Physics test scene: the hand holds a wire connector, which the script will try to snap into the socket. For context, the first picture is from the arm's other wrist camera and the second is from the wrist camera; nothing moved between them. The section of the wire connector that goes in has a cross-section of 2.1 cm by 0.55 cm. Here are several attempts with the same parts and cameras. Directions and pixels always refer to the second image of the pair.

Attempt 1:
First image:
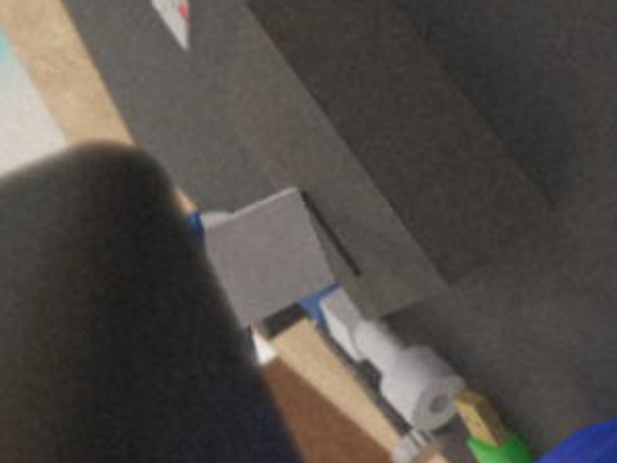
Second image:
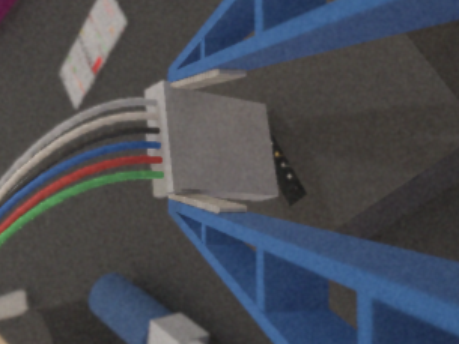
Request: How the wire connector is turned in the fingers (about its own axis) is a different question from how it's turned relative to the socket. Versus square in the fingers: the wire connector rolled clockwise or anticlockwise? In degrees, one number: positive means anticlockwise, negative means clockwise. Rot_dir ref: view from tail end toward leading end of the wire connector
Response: 15
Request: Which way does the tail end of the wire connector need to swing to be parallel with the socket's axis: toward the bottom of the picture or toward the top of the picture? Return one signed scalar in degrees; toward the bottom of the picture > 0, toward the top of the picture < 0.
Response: 8
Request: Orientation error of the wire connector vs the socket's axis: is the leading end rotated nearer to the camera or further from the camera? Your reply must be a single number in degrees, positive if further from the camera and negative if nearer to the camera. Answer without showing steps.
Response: 1
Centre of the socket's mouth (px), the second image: (275,159)
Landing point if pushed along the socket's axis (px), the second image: (274,151)
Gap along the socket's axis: 3.5 mm

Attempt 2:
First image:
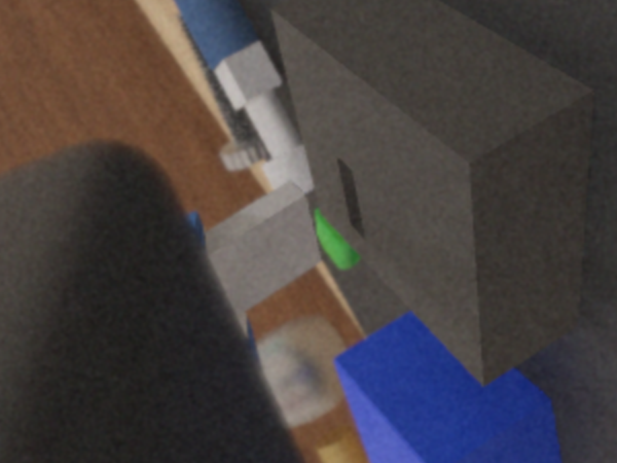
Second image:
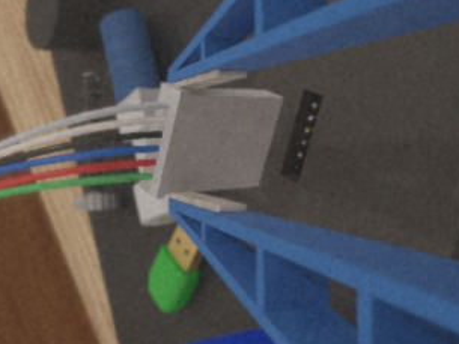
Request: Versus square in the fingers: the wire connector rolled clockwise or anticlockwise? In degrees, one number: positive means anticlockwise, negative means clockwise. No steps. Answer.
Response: -21
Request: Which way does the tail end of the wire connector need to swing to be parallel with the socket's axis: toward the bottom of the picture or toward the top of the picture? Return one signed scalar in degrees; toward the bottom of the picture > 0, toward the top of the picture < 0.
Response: -1
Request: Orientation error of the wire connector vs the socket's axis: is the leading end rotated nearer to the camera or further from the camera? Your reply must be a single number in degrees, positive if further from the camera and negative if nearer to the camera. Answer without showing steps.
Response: 3
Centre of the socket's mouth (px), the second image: (300,136)
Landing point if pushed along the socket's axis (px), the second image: (293,138)
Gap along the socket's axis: 10.0 mm

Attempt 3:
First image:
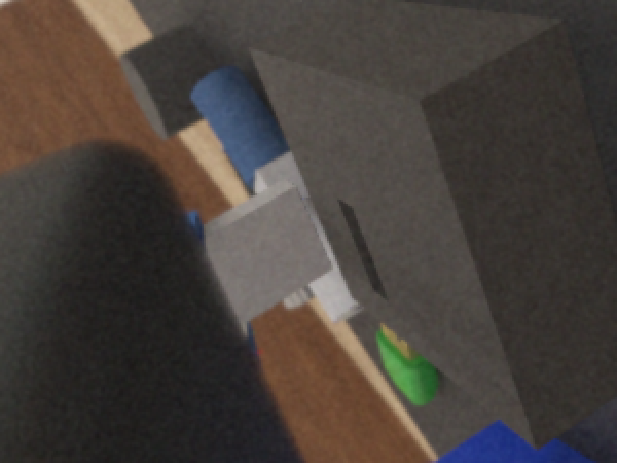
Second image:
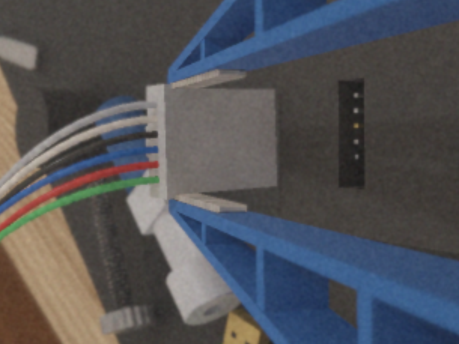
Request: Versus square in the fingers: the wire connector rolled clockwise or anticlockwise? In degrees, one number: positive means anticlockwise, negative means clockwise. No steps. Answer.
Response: 0
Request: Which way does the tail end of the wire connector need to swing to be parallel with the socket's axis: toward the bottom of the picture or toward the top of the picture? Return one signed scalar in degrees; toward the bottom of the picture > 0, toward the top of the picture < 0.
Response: -2
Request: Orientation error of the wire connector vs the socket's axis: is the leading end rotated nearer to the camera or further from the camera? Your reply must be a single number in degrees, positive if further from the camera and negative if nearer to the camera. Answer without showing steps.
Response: -1
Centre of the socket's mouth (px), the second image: (351,133)
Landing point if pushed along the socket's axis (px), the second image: (272,137)
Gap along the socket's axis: 1.5 mm

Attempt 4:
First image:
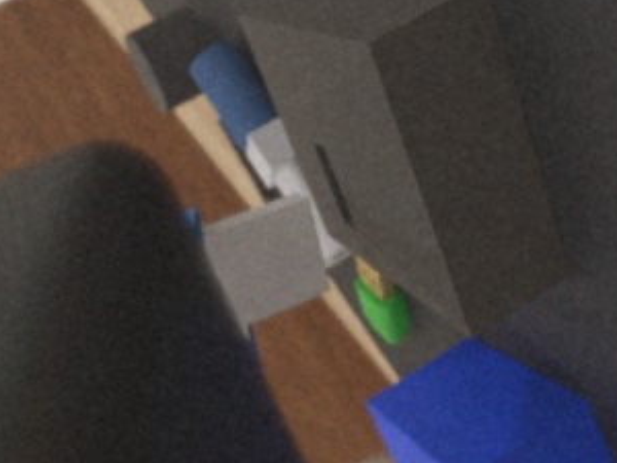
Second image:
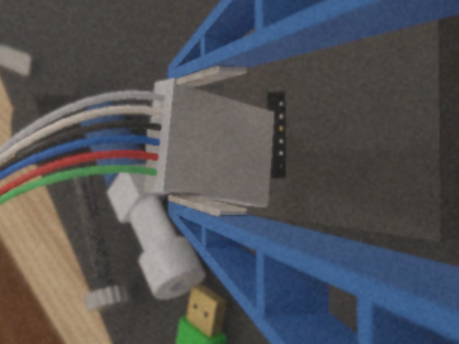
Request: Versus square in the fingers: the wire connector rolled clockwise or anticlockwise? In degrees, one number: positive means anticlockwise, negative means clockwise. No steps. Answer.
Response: 4
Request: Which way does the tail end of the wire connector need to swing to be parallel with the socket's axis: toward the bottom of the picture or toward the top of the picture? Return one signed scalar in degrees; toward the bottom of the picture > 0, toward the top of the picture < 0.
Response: 10
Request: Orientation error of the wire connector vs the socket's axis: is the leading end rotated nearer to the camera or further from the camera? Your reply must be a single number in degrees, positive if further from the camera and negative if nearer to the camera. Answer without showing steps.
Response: 2
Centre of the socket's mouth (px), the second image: (276,134)
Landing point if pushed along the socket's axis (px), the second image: (295,158)
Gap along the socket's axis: 10.6 mm
